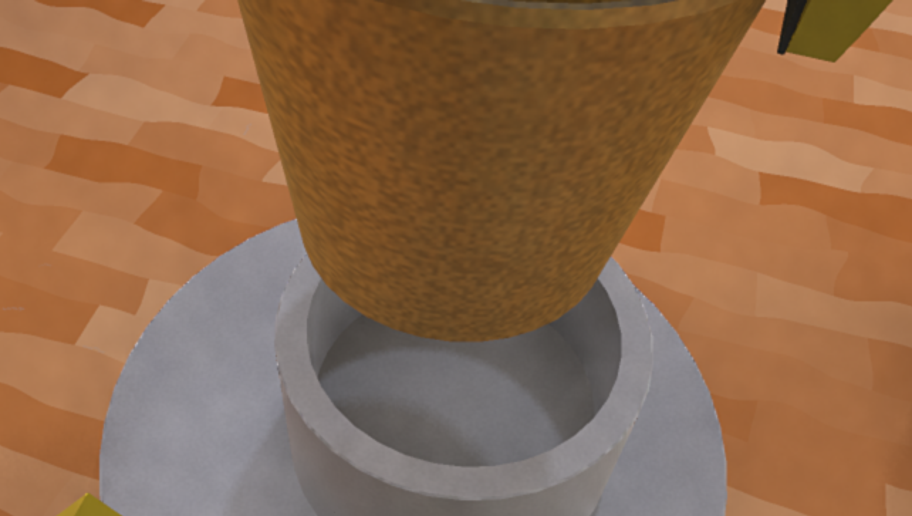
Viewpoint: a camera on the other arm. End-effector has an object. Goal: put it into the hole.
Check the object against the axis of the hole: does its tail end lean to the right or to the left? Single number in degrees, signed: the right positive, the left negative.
1
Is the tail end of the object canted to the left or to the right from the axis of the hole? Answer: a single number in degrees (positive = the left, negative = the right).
-1
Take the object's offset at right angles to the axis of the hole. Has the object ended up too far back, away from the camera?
Yes
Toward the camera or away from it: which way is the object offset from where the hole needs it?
Away
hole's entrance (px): (464, 326)
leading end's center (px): (454, 219)
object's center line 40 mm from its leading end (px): (483, 13)
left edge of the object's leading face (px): (303, 199)
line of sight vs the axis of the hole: 37°
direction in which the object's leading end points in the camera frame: [-0.06, 0.60, 0.80]
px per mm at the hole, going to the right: 5.2
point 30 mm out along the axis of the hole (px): (479, 217)
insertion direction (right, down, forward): [-0.03, 0.58, 0.81]
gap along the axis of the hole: 23.5 mm
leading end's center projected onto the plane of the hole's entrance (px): (445, 302)
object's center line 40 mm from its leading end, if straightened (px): (475, 17)
